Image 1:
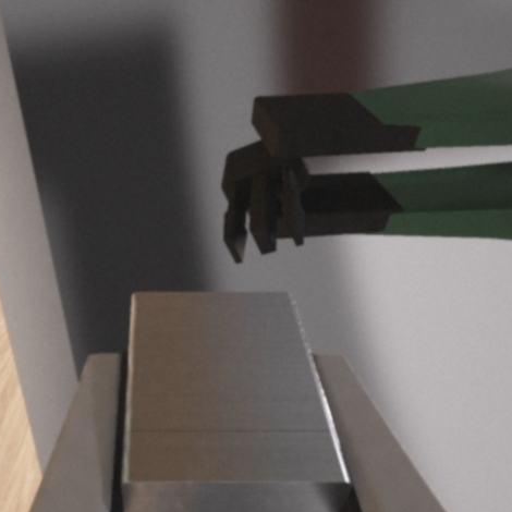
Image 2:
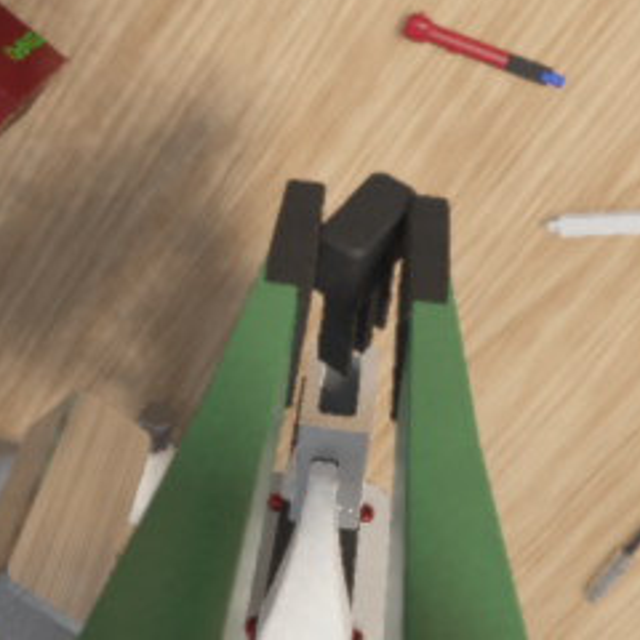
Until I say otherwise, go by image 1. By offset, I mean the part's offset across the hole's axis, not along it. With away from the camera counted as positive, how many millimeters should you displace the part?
-5 mm
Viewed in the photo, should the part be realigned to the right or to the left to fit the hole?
Left
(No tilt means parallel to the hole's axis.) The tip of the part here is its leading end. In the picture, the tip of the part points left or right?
left
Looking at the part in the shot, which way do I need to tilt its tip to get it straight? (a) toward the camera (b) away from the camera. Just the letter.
b
